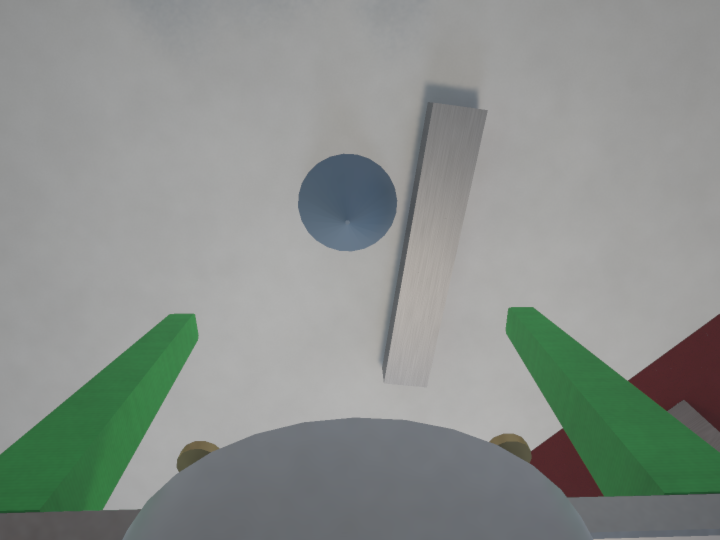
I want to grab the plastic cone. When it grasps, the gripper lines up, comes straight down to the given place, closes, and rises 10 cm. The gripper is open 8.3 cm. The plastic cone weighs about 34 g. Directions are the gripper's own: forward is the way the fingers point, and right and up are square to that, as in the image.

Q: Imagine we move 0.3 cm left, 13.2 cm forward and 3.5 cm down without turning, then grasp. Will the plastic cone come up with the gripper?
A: No.

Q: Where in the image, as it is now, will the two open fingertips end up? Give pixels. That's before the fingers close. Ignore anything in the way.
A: (273, 268) and (418, 265)

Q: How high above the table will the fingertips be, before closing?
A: 2.2 cm
